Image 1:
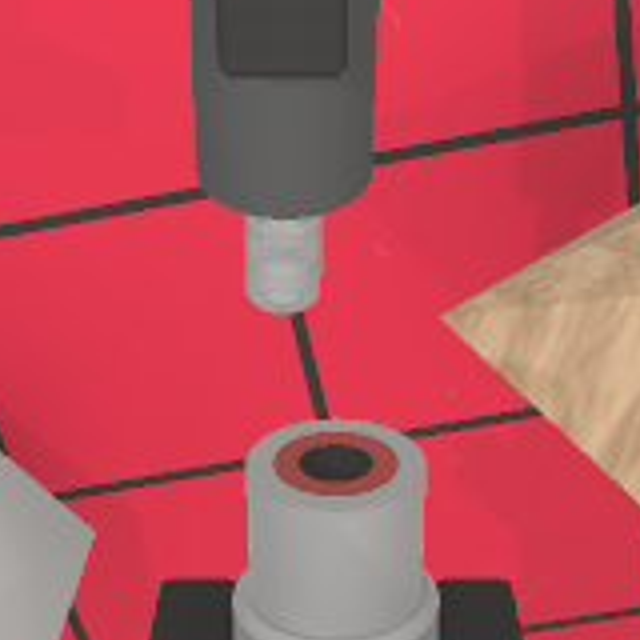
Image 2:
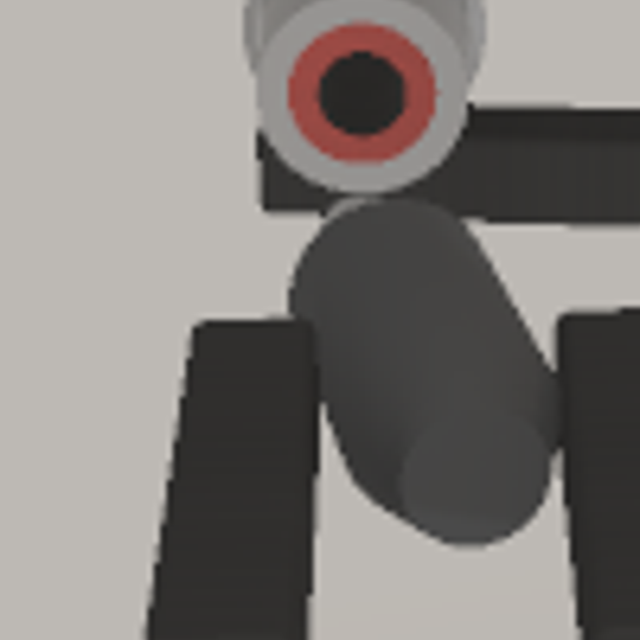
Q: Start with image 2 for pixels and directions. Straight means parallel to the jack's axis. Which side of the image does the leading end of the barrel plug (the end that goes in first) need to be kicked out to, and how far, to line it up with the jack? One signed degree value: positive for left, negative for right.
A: -10°

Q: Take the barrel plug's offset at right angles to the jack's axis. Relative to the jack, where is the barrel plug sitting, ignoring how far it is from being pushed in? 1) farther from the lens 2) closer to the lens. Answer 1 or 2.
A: 1

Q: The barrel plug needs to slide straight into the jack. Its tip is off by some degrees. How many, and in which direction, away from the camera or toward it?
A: 2 degrees, away from the camera.
